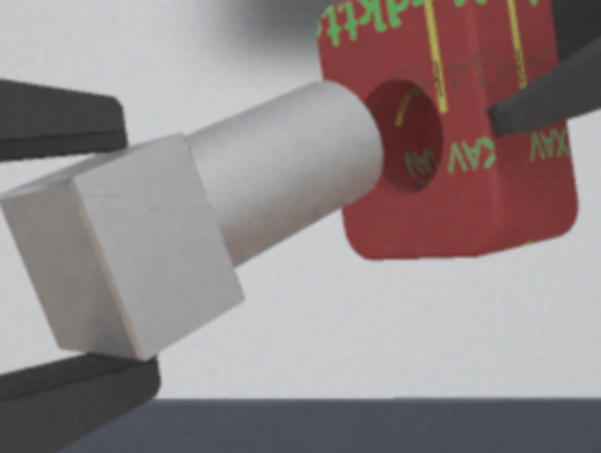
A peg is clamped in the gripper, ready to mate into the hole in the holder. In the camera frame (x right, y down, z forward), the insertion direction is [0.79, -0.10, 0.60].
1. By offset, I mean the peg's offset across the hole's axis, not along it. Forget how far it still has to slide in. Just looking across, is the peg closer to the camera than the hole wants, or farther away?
closer
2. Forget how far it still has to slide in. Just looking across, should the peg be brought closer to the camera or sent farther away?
farther away
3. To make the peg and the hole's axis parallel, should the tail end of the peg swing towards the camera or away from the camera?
away
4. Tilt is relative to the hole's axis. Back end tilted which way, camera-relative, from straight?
Toward the camera.
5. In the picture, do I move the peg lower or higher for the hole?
Move it lower in the picture.
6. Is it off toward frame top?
Yes
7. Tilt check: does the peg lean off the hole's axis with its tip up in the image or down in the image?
up
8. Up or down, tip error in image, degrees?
Up 15°
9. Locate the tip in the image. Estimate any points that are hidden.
(342, 136)
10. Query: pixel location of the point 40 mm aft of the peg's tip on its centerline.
(115, 248)
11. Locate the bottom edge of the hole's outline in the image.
(403, 196)
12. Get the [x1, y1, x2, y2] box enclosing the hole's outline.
[356, 78, 443, 196]
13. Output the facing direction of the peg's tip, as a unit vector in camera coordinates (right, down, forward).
[0.72, -0.35, 0.60]
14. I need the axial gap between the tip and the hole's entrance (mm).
23 mm
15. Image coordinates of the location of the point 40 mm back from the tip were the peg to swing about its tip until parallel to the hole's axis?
(90, 161)
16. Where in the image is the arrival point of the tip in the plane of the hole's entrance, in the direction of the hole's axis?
(447, 125)
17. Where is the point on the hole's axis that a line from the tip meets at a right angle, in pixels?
(294, 149)
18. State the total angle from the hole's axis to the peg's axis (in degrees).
15°
